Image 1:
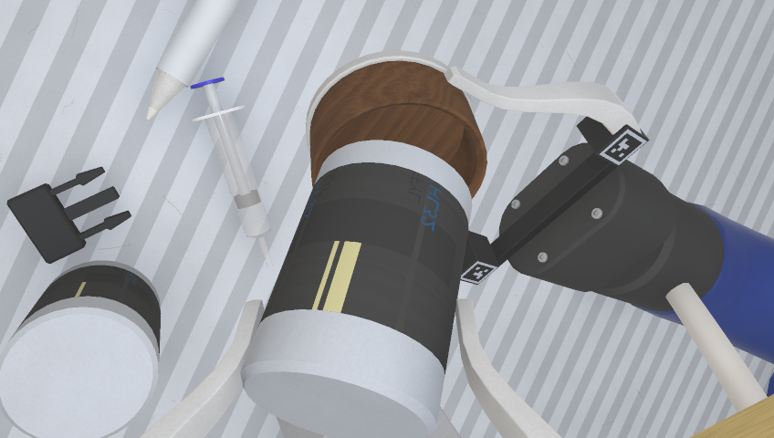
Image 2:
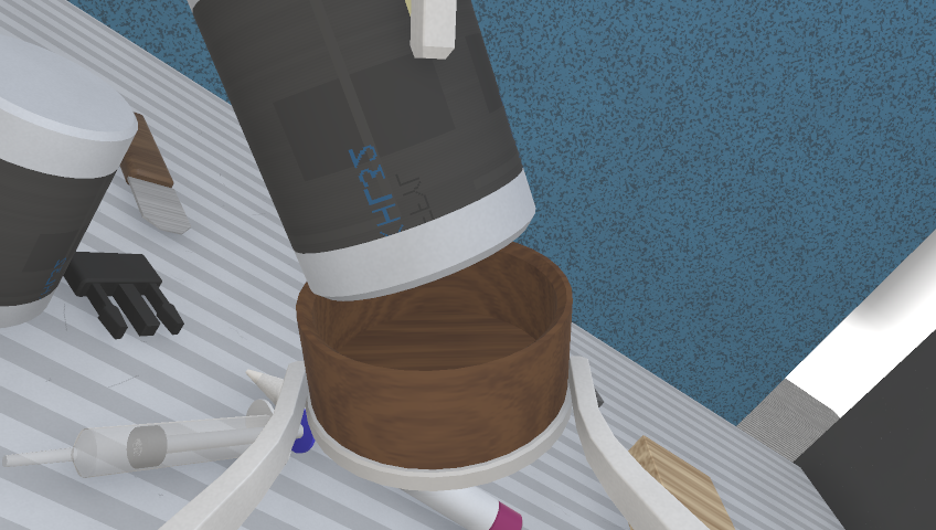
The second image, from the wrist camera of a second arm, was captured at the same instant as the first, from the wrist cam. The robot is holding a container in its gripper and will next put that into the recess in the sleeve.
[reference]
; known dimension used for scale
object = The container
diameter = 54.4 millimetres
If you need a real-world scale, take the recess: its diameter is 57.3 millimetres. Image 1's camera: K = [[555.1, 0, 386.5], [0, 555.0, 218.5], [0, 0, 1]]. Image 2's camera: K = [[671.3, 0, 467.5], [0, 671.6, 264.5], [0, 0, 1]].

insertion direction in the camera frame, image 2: [0.02, 0.88, 0.47]
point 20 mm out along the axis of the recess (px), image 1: (408, 213)
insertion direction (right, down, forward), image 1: [-0.12, -0.70, 0.70]
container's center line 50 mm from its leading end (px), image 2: (345, 35)
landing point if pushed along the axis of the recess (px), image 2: (427, 285)
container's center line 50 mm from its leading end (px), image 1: (360, 319)
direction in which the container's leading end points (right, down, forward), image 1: [0.21, -0.78, 0.59]
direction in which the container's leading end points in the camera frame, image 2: [0.32, 0.91, 0.27]
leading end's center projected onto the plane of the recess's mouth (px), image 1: (391, 176)
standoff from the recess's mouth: 9 mm
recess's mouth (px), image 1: (400, 175)
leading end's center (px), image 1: (395, 192)
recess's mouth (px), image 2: (434, 290)
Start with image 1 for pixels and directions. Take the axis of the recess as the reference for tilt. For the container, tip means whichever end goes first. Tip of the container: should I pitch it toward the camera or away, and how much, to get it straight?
Away, 4.7°
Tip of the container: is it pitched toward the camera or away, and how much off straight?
Toward, 4.7°
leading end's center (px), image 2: (425, 251)
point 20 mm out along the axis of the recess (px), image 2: (430, 212)
